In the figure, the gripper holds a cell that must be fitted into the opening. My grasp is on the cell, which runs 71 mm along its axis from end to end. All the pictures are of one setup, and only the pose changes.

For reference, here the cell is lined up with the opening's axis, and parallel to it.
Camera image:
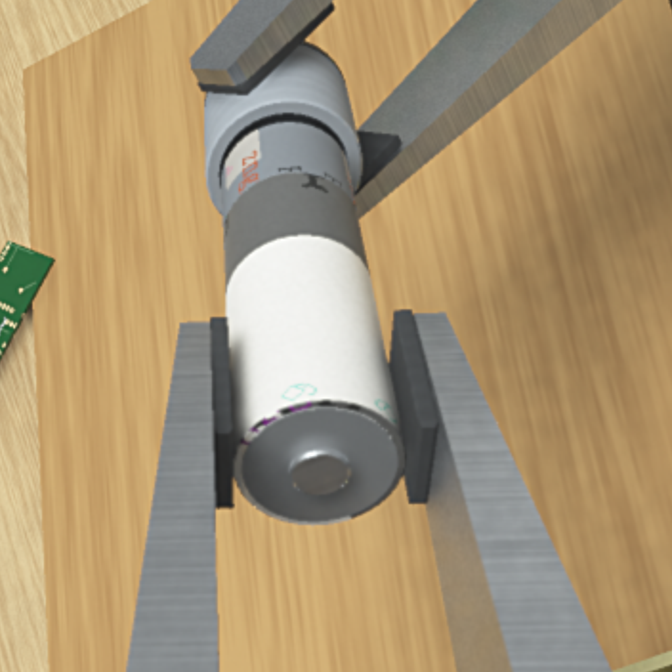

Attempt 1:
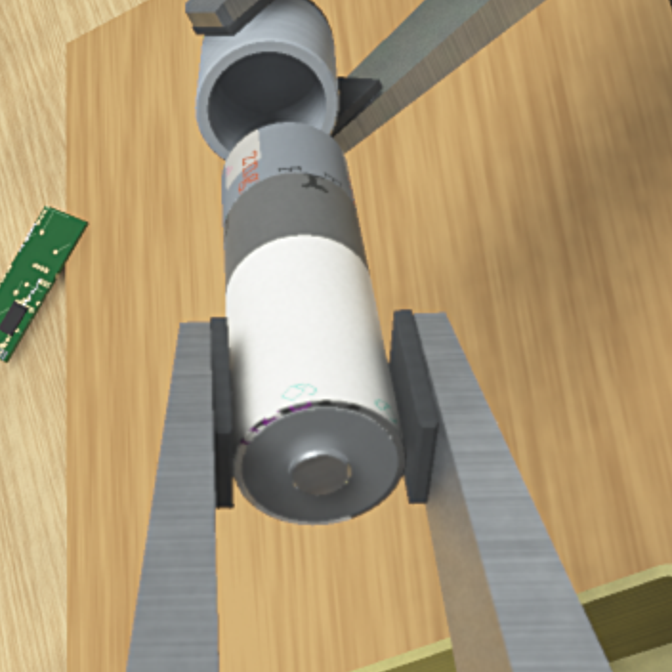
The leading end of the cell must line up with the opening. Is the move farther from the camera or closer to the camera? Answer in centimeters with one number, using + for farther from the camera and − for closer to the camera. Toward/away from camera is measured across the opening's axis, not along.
0.0

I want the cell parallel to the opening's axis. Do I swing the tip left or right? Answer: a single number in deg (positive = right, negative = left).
3

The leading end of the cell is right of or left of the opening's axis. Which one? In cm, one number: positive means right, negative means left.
0.3

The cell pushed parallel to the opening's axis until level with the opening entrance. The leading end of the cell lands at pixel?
[283, 107]

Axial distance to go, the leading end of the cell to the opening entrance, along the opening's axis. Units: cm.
2.6 cm

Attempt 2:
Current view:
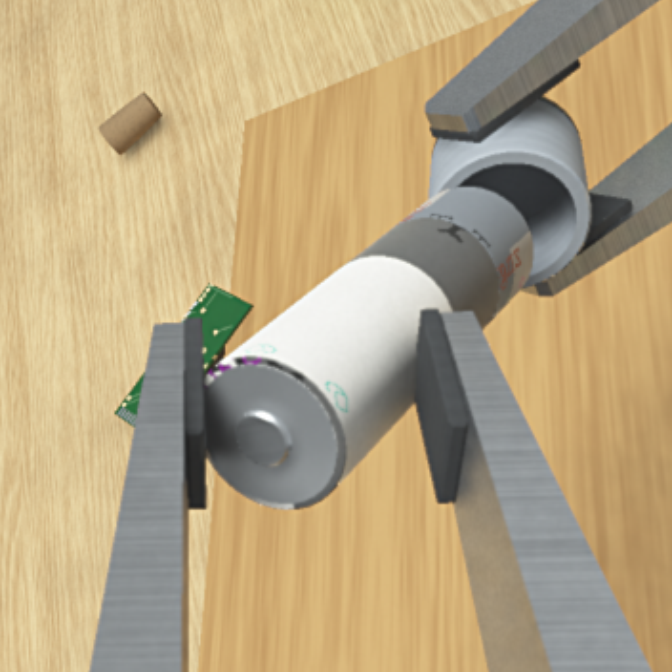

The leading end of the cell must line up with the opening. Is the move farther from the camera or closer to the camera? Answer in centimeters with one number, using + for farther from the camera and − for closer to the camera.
-0.1

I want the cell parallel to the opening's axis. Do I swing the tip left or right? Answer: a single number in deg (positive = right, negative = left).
-19

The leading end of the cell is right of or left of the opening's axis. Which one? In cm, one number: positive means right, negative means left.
-0.6

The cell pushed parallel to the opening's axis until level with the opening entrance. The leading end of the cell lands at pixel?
[470, 228]

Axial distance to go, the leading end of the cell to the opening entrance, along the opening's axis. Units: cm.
0.7 cm

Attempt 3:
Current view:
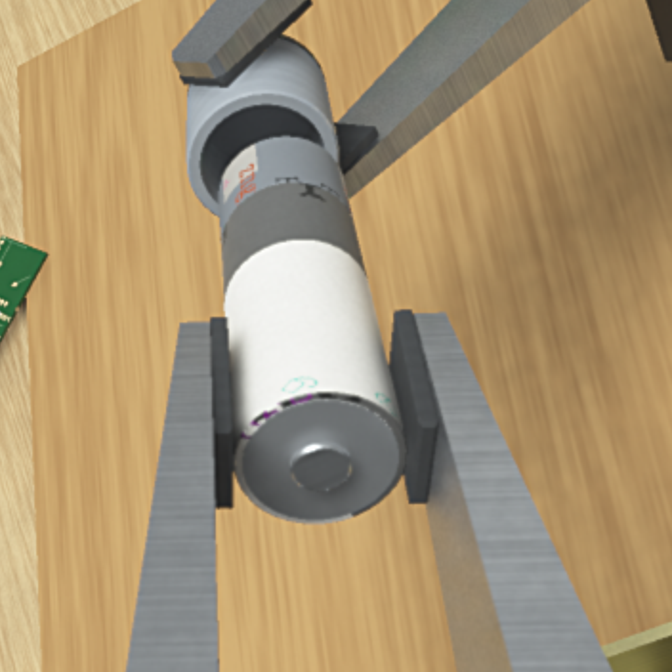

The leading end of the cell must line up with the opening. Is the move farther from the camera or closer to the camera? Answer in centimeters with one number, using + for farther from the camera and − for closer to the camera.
-0.2

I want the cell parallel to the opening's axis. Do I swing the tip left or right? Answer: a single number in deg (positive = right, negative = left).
1

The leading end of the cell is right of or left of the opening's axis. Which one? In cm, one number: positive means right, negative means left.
0.3

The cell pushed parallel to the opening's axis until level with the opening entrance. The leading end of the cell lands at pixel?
[278, 169]

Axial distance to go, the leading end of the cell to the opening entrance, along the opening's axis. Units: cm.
0.9 cm

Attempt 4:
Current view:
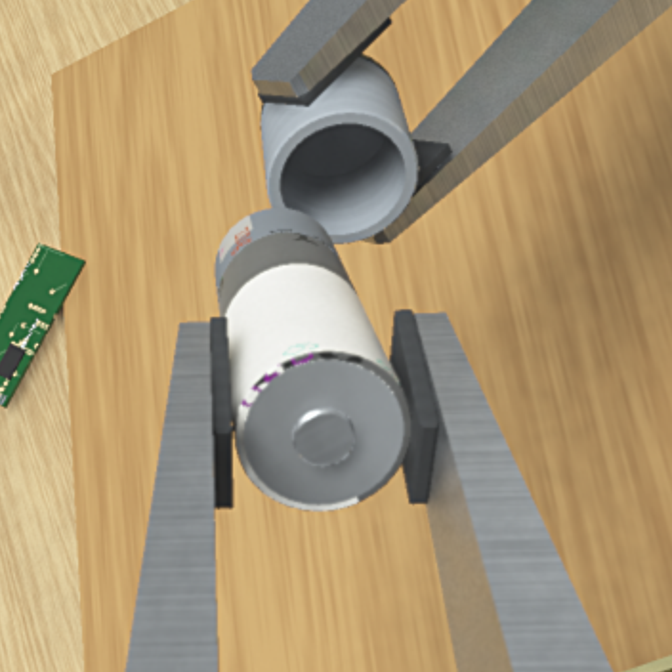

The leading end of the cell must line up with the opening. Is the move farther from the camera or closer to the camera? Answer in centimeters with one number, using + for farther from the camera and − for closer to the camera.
-0.7

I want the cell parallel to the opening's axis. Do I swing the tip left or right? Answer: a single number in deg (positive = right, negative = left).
4

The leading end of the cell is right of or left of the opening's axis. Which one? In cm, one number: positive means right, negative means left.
-1.3

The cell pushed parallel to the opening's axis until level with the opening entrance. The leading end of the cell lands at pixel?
[271, 230]

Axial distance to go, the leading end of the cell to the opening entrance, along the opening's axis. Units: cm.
1.2 cm

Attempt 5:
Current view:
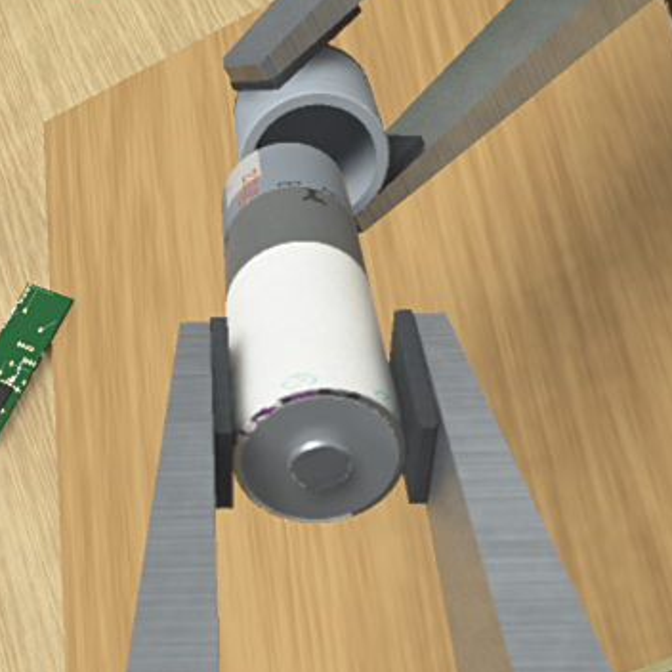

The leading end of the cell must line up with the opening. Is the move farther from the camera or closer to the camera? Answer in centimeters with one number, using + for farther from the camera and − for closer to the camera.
0.0

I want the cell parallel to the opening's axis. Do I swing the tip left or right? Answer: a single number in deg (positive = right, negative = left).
0

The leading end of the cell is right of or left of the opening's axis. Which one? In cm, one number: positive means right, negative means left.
-0.6

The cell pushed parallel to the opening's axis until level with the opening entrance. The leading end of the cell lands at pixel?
[280, 173]

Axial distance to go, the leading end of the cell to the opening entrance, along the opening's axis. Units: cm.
1.1 cm

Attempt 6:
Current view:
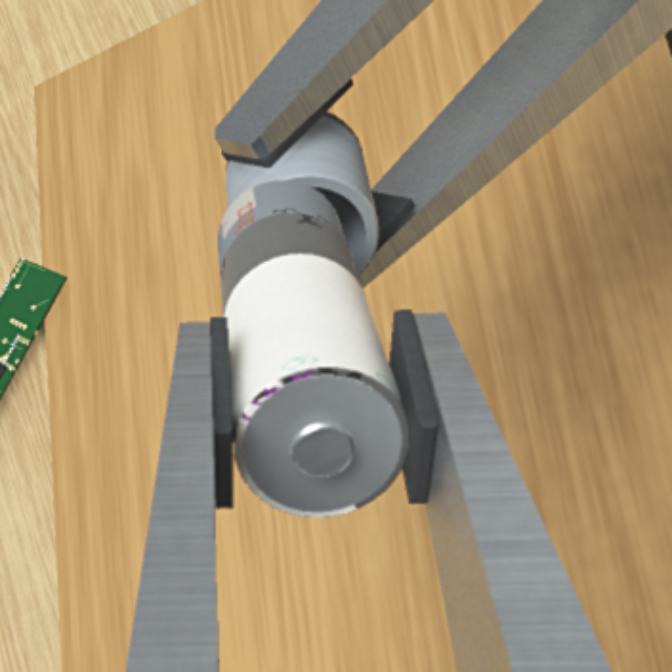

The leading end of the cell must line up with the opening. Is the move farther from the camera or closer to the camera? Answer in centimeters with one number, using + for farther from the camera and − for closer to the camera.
0.4

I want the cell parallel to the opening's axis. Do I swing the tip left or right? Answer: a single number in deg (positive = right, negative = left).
2

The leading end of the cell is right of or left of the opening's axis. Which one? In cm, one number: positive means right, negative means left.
-0.4

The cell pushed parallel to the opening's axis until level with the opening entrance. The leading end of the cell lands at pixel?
[277, 224]

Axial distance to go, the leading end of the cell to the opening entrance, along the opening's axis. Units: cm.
0.5 cm

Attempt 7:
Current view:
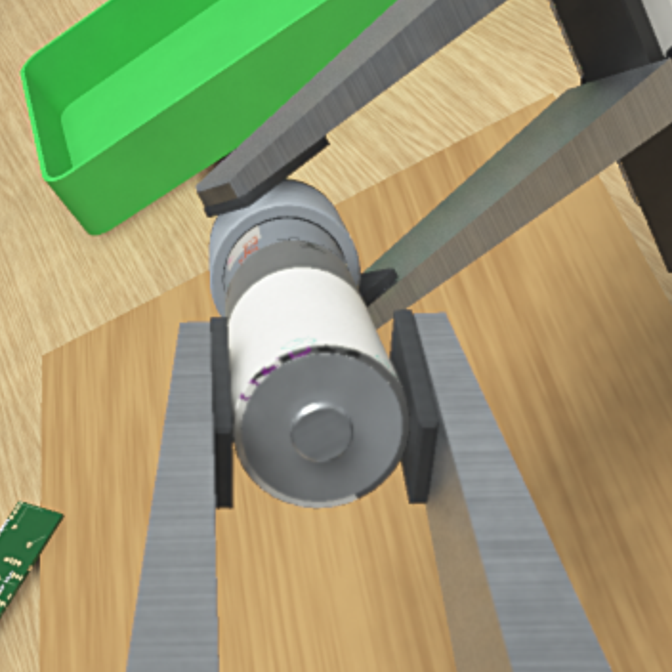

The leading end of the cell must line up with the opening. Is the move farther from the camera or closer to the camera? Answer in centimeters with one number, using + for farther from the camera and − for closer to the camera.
0.0

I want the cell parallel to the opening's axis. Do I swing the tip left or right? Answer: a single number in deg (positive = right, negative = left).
0

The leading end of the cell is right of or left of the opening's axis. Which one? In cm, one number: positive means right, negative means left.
0.0

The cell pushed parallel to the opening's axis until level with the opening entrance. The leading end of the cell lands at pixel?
[284, 277]

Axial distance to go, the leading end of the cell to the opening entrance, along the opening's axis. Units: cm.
0.1 cm
